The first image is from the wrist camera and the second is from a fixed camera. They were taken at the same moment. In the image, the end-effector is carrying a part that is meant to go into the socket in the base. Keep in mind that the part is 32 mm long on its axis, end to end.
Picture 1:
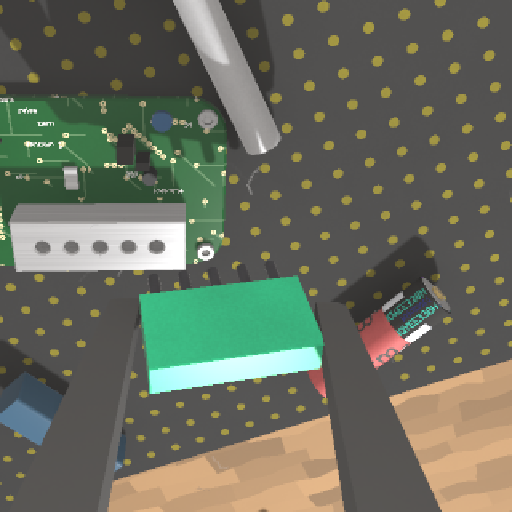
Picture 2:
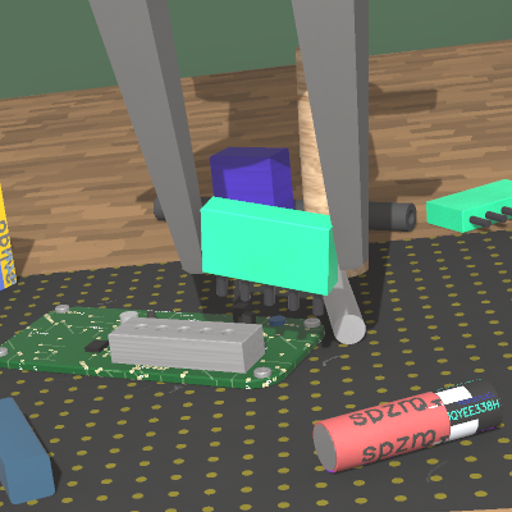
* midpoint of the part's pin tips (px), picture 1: [212, 271]
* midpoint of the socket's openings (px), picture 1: [99, 247]
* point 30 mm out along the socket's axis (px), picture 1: [83, 318]
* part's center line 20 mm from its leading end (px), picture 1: [227, 328]
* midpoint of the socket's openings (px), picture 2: [183, 329]
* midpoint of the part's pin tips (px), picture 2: [269, 303]
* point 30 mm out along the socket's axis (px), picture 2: [173, 242]
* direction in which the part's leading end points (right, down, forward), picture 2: [0.09, 0.85, 0.52]
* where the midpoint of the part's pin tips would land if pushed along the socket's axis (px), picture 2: [272, 335]
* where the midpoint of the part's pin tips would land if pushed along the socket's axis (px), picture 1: [211, 248]
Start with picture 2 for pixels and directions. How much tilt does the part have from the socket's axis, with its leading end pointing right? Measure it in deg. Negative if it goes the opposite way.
-4
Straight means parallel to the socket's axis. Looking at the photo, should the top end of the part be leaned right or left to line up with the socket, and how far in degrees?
Left, 4°
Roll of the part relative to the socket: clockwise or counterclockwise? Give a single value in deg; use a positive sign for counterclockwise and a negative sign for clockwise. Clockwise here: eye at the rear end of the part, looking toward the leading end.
0
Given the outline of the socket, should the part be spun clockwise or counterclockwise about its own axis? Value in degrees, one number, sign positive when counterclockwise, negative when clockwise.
0
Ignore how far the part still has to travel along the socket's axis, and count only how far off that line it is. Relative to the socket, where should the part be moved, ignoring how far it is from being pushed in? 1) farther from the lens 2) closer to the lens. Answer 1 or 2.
1
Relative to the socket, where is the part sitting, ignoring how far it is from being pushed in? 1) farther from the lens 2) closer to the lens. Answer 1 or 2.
2
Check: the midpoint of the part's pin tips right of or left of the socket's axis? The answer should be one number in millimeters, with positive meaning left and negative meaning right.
-28.0
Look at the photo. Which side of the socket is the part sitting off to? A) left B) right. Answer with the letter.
B
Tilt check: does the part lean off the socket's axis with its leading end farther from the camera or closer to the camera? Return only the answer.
farther
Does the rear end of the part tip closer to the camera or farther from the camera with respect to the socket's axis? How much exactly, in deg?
11° closer
